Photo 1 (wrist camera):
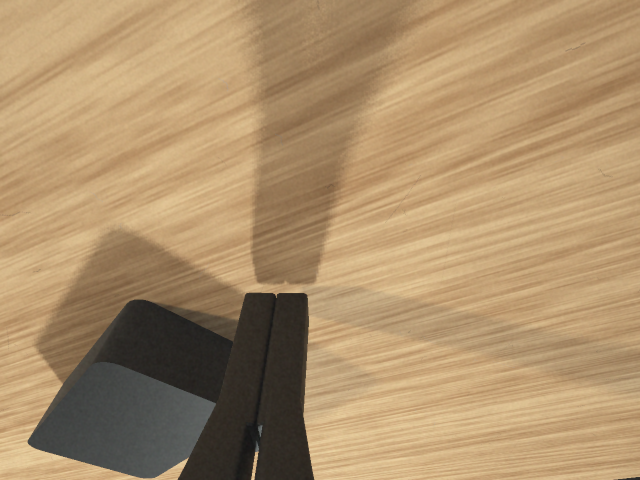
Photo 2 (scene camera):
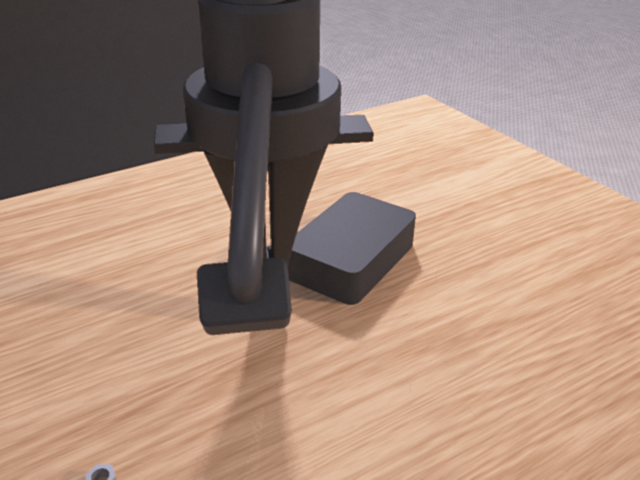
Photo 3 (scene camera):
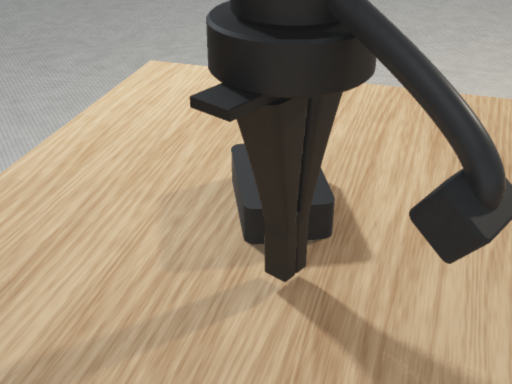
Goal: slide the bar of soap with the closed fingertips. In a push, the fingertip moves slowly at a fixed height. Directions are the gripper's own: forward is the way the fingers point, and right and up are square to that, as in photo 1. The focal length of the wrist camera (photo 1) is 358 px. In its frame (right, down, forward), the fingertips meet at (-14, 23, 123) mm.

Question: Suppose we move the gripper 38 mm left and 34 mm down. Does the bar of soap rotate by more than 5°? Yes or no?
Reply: No

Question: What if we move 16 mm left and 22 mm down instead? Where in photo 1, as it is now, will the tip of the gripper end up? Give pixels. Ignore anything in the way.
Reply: (242, 346)
